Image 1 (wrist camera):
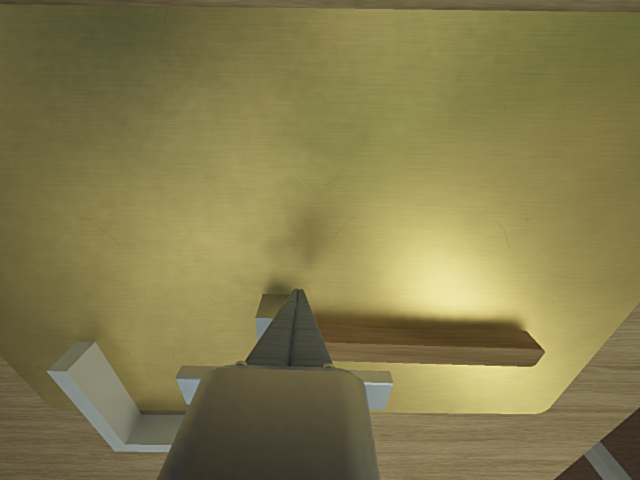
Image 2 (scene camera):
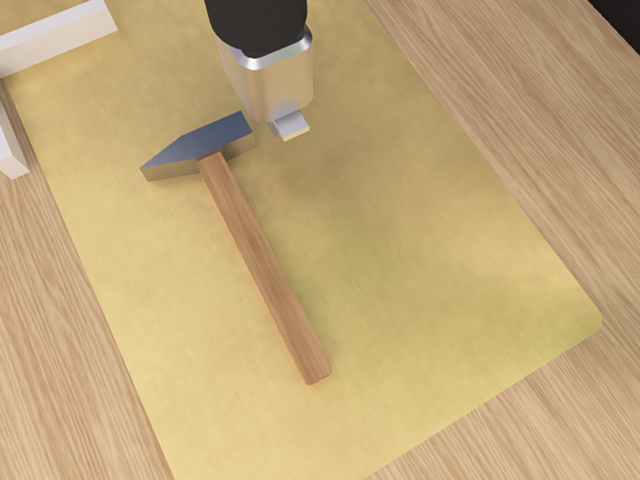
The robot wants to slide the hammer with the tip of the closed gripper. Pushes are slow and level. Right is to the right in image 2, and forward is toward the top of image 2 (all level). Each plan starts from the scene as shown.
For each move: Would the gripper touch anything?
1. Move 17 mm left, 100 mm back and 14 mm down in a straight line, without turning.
Yes.
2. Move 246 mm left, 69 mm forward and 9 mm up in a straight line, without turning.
Yes.
